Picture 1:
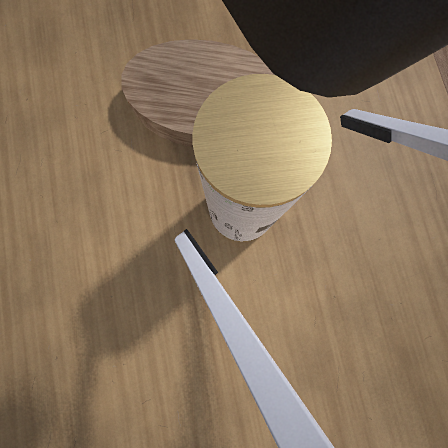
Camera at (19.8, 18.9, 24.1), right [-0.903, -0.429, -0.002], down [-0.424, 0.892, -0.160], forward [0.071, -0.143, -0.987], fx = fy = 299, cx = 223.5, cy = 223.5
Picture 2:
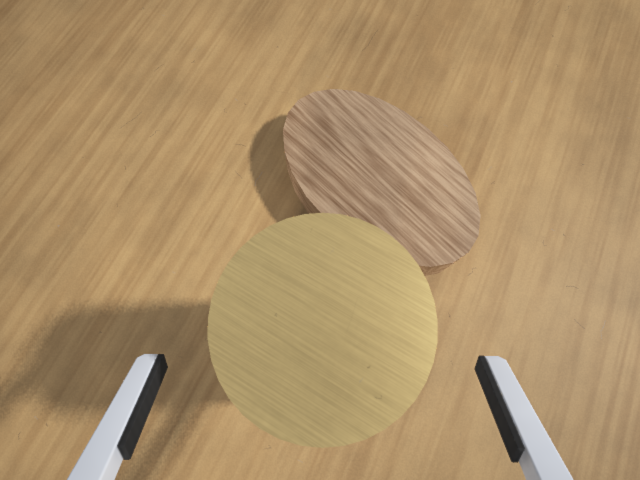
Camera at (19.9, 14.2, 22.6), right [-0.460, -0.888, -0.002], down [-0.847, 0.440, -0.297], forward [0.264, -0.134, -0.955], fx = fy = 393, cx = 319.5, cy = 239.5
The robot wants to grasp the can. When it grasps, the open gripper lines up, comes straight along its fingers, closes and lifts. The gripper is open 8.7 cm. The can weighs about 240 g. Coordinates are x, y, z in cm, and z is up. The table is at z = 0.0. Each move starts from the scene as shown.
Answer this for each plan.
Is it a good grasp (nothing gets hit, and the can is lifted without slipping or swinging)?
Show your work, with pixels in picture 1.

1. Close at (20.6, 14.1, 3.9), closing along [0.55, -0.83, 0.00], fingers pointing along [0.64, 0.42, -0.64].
Open fingertips: (234, 144) and (253, 266)
Their height above the table: 3.9 cm
Way in: clear.
The fingers overlap it by 3.9 cm from their tips.
Width at the pads: 5.2 cm
Once gripped, the pads press on it head-on.
Weight: about 240 g
Center of mass: (248, 186)
The pads can hold that.
Answer: Yes.

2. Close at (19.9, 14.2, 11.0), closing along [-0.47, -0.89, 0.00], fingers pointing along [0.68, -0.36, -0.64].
Open fingertips: (189, 232) and (340, 121)
Their height above the table: 11.0 cm
Way in: clear.
The fingers overlap it by 2.5 cm from their tips.
Width at the pads: 5.0 cm
Once gripped, the pads press on it about 15° from head-on.
Weight: about 240 g
Center of mass: (248, 186)
The pads can hold that.
Answer: Yes.

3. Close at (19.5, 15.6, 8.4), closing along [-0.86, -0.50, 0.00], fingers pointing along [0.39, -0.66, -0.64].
Open fingertips: (173, 224) and (336, 211)
Their height above the table: 8.4 cm
Way in: clear.
The fingers overlap it by 0.7 cm from their tips.
They meet a corner or a slope.
That's too steep for friction to hold.
Answer: No.
